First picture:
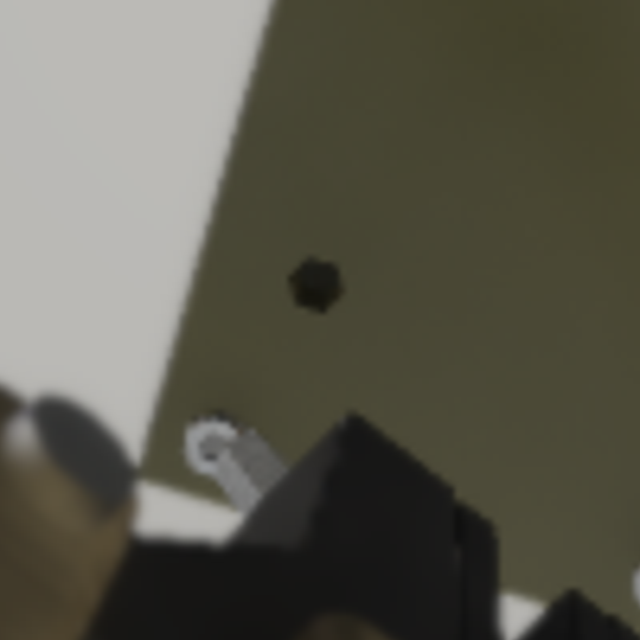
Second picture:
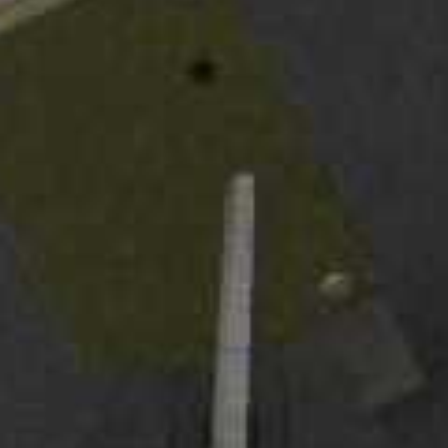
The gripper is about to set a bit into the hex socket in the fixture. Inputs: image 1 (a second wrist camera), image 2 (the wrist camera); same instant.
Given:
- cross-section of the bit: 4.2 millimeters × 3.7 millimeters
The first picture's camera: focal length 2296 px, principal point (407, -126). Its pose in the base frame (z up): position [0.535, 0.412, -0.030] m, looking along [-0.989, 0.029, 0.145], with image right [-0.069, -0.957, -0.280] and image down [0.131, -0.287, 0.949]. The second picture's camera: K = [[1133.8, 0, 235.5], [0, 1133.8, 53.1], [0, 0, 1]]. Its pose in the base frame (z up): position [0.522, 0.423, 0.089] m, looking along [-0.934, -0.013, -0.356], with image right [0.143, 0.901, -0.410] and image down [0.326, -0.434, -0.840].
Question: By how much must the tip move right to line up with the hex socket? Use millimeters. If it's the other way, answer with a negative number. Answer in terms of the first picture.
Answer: 0.4
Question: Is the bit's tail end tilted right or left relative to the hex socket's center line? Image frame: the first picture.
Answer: Right
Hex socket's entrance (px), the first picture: (316, 285)
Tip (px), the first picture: (246, 462)
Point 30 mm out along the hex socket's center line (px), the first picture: (265, 429)
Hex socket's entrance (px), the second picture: (203, 73)
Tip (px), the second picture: (245, 184)
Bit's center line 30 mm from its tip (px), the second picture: (236, 398)
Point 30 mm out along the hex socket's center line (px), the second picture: (231, 155)
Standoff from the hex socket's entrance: 37.3 mm
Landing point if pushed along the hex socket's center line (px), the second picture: (207, 75)
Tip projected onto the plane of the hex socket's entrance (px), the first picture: (313, 276)
